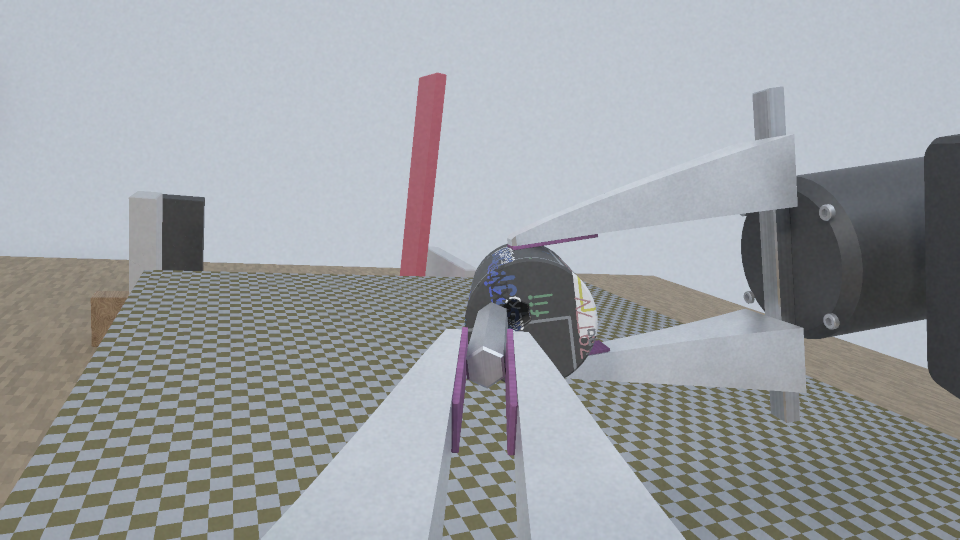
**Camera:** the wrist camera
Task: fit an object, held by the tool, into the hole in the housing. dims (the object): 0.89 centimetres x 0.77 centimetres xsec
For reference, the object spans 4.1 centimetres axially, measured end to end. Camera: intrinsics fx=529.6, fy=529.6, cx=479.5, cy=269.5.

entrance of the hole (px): (515,315)
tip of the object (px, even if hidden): (493,317)
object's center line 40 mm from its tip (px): (485,367)
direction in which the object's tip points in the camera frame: [0.06, -0.16, 0.99]
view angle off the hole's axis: 14°
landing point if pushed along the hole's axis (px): (493,316)
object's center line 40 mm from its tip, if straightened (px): (493,366)
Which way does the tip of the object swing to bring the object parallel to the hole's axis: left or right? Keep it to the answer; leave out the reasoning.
left
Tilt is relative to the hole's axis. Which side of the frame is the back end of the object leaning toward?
Left
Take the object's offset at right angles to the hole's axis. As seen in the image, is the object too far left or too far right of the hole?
Too far left
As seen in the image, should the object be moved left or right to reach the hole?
Right
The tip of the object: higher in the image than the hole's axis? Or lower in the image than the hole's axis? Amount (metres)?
lower, 0.0003 m
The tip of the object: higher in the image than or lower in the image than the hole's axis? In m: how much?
lower, 0.0003 m
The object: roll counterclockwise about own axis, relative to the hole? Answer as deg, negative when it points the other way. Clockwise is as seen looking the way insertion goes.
-2
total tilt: 2°
